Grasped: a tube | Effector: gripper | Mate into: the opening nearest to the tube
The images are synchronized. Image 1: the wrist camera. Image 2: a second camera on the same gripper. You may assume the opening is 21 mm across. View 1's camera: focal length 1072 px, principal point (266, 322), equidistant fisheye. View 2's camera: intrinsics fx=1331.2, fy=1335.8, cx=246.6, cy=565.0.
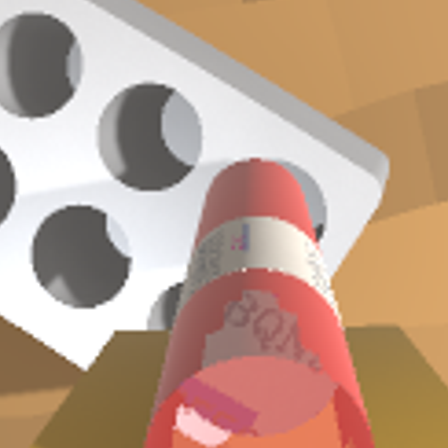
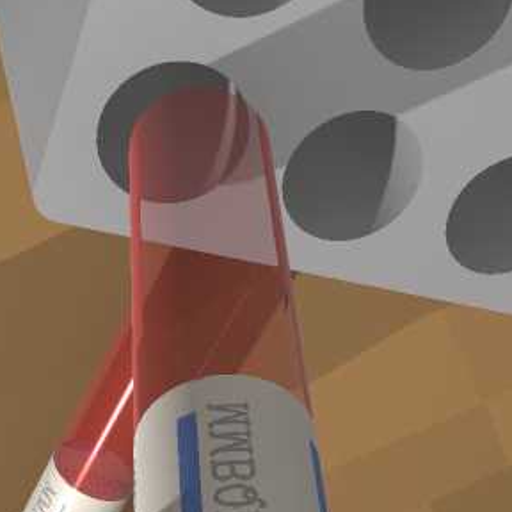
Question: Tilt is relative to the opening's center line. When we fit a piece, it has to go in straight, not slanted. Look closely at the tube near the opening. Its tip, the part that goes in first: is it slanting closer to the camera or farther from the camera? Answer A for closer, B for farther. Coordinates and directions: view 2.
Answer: B

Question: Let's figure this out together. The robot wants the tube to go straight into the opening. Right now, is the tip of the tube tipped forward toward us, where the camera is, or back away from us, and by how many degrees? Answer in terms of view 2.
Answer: Back away from us, 4 degrees.

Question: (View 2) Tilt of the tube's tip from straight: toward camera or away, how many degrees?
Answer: Away, 4°

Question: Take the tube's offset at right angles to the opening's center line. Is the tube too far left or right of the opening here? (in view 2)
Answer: right

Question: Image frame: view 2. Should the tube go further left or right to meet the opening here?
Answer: left

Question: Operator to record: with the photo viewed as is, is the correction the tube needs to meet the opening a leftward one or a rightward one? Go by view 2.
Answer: Leftward

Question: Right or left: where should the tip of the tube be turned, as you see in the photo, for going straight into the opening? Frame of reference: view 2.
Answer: left

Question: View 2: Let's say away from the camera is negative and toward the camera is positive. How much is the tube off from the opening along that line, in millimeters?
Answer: -2 mm

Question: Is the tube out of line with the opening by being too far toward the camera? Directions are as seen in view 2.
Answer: No
